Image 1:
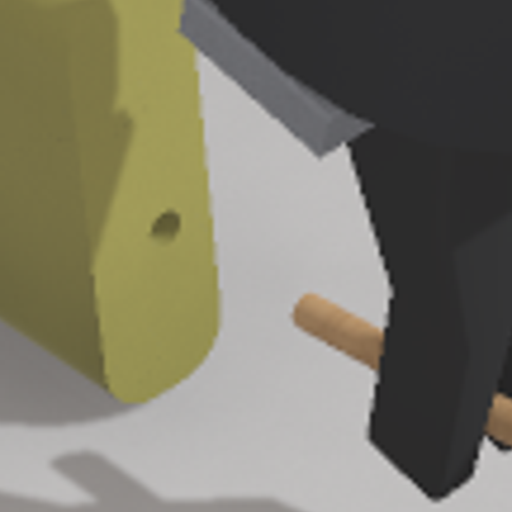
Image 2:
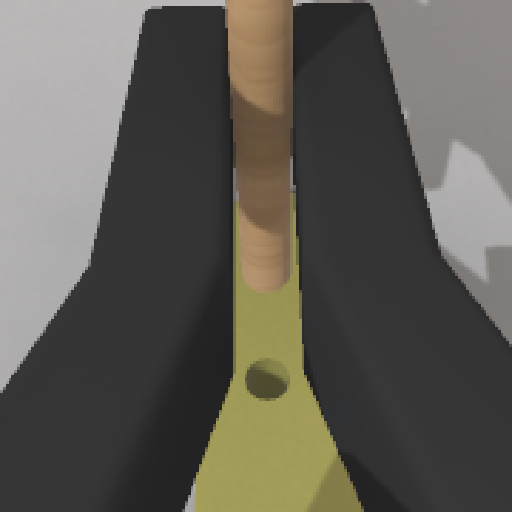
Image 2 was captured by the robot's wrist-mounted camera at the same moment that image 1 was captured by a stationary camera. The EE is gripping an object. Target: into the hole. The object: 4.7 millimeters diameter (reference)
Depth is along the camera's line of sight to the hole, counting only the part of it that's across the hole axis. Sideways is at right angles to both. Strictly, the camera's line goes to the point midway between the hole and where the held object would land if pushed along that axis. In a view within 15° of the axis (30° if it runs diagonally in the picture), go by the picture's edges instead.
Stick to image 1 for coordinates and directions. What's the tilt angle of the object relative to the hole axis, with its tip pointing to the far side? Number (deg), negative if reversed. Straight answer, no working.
+1
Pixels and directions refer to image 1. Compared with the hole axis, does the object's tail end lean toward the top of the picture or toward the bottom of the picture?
up
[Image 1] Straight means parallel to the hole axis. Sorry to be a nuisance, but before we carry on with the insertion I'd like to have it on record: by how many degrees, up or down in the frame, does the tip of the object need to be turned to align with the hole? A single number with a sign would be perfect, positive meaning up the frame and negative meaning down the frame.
+2°
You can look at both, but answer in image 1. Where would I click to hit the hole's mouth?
(165, 229)
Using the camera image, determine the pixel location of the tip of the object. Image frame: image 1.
(306, 310)
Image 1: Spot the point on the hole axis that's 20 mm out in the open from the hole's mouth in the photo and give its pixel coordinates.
(270, 293)
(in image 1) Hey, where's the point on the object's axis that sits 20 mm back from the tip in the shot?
(421, 373)
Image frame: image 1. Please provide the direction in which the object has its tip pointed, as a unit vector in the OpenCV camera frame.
[-0.68, -0.32, 0.66]
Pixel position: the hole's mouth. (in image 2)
(267, 379)
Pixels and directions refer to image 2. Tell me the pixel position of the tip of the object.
(266, 270)
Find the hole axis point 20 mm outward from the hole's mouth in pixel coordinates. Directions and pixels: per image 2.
(267, 296)
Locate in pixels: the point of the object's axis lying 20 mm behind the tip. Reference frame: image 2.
(263, 163)
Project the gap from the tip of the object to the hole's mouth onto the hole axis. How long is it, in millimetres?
27 mm
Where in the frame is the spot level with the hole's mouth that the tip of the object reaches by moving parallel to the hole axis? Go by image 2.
(266, 385)
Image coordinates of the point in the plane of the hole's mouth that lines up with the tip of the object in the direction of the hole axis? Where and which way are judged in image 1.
(165, 224)
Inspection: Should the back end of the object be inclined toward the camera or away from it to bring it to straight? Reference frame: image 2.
The back end should be inclined 2° away from the camera.
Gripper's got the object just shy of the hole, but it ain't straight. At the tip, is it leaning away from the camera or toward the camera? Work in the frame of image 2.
Away
